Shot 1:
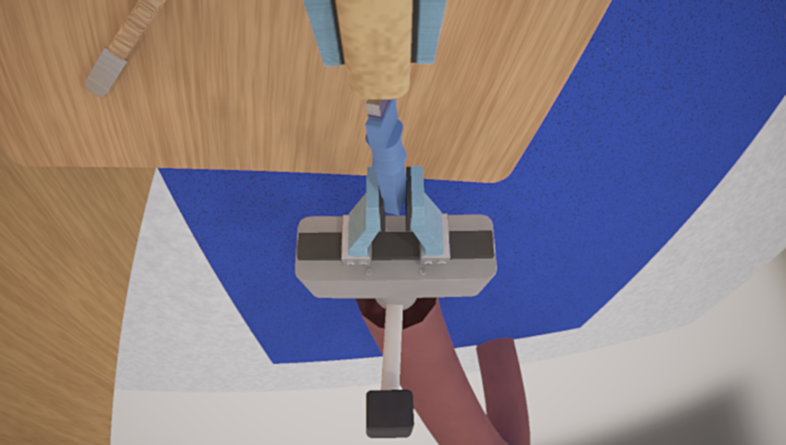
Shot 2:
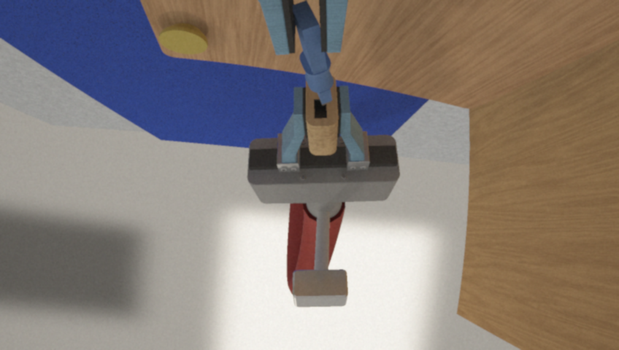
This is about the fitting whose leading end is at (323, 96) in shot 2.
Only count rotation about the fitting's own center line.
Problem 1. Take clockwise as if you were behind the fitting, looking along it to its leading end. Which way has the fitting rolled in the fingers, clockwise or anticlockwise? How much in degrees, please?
anticlockwise, 19°

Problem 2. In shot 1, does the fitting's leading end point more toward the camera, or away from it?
toward

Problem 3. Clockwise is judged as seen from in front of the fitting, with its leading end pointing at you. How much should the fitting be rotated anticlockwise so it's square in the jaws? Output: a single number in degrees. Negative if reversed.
19

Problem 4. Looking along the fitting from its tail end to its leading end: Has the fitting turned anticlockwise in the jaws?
yes

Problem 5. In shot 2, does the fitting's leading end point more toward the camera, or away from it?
away
